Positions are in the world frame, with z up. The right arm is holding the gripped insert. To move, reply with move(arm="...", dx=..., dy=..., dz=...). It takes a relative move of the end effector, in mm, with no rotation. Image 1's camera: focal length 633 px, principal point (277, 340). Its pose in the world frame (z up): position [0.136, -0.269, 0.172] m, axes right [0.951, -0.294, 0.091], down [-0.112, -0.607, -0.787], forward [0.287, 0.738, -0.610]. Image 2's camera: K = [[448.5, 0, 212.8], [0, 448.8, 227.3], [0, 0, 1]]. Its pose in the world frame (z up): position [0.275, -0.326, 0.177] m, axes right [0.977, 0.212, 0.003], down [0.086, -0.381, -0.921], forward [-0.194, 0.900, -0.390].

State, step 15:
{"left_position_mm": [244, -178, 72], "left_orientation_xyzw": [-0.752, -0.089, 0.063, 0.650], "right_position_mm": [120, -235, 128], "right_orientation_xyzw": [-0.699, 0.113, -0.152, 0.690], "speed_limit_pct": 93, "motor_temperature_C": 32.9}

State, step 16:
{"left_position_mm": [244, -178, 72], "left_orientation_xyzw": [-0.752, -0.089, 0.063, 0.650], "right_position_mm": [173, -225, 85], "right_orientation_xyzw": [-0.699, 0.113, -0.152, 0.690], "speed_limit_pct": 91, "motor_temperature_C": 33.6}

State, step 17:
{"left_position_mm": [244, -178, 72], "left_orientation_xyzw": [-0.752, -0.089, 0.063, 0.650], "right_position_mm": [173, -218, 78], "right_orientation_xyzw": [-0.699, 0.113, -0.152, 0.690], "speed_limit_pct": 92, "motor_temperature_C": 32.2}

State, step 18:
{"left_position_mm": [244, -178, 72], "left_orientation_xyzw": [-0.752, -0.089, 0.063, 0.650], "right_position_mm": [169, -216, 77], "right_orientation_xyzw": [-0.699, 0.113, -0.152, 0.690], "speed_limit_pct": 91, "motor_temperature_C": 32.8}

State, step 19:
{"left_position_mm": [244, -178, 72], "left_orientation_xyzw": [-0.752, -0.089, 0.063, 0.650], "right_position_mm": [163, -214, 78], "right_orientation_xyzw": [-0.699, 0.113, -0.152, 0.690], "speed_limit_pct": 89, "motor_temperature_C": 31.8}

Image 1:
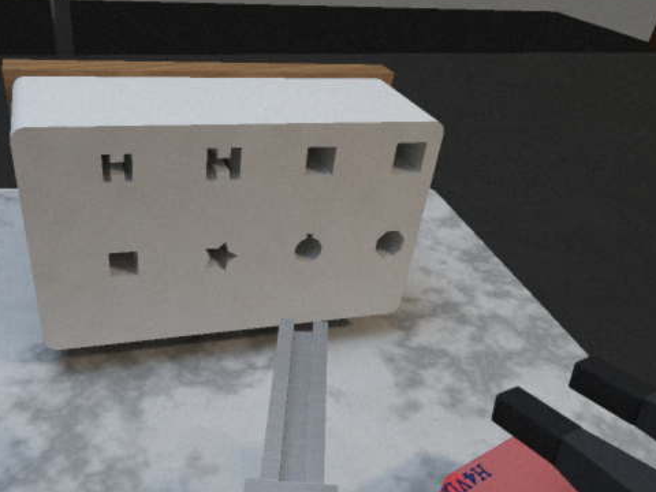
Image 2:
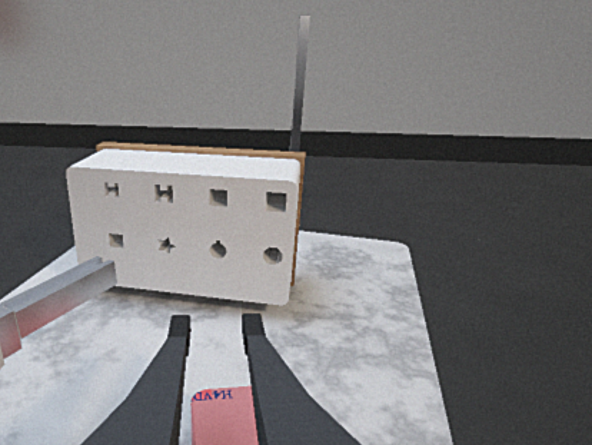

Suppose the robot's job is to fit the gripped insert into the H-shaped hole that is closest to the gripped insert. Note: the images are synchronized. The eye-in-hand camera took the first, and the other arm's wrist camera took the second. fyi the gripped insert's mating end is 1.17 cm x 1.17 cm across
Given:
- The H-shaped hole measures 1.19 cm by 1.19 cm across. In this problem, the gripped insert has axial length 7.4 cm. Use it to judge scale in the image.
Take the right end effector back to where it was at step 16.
move(arm="right", dx=10, dy=-11, dz=7)

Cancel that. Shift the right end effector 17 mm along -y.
move(arm="right", dx=0, dy=-17, dz=0)

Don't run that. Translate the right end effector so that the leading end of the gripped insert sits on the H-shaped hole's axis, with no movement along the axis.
move(arm="right", dx=0, dy=0, dz=9)

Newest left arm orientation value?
[-0.752, -0.089, 0.063, 0.650]
